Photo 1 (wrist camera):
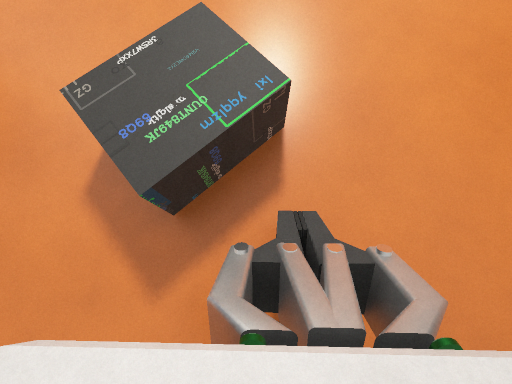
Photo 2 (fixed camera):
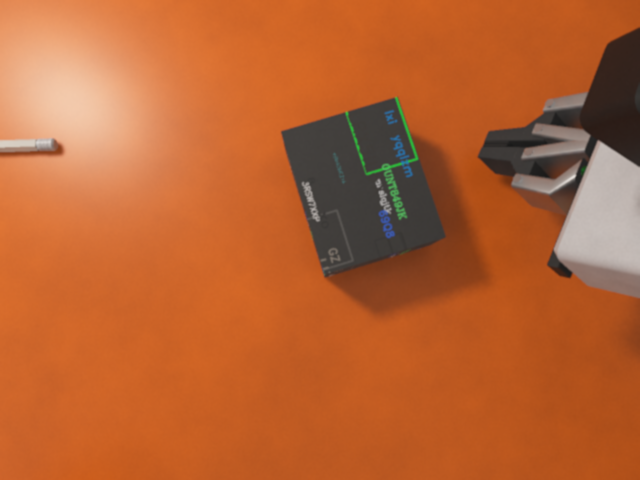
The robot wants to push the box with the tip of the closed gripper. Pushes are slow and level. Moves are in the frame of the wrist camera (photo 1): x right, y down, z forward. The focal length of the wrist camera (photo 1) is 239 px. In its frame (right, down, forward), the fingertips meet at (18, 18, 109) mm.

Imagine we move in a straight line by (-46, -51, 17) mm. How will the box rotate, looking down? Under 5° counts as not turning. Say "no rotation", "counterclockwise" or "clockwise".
no rotation

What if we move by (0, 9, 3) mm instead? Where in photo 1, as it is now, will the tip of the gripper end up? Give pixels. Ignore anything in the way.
(295, 248)

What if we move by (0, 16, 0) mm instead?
(295, 265)
